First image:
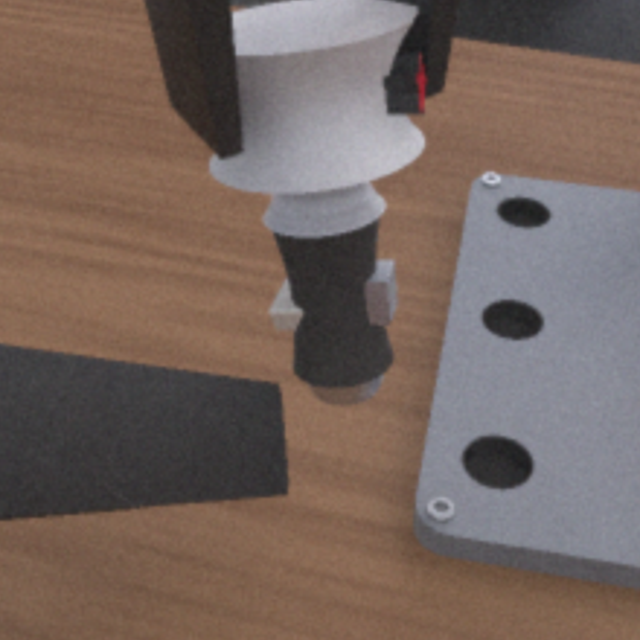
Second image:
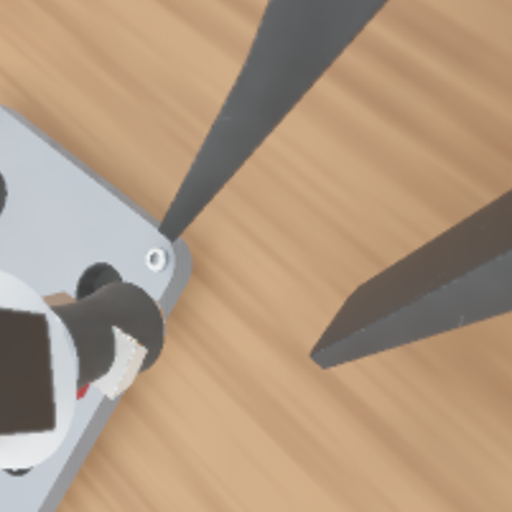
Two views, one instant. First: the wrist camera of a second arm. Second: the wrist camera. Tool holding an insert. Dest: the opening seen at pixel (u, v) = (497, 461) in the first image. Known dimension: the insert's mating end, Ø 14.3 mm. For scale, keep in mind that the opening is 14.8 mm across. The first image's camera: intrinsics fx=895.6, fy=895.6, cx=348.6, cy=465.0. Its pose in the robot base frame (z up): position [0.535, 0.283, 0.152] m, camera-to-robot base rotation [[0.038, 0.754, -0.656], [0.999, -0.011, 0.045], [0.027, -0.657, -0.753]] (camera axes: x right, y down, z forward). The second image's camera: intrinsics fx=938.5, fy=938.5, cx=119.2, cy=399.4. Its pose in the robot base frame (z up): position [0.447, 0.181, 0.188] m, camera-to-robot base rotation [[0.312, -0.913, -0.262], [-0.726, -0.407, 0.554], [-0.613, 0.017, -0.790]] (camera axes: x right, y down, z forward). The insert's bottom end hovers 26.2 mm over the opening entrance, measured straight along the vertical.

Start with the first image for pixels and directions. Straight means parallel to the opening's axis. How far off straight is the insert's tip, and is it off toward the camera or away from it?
10°, toward the camera
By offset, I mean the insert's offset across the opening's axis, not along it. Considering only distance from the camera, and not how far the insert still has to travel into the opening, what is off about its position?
It is too close to the camera
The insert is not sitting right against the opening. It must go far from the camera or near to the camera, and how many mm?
Far from the camera, by 10.2 mm.
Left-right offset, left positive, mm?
32.0 mm
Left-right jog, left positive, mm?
-32.0 mm
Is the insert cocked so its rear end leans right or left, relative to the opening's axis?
Left
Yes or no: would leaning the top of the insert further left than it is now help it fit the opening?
no
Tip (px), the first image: [346, 387]
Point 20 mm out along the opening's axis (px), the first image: [512, 395]
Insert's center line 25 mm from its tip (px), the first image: [331, 265]
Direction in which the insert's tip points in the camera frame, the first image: [0.11, 0.78, 0.61]
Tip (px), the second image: [140, 323]
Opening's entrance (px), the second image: [99, 294]
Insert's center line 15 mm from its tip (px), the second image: [98, 337]
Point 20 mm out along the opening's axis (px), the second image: [44, 287]
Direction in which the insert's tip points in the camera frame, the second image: [0.57, -0.24, 0.79]
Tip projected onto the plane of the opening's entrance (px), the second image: [209, 328]
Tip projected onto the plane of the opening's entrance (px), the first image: [343, 477]
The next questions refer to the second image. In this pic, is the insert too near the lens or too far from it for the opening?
Too near
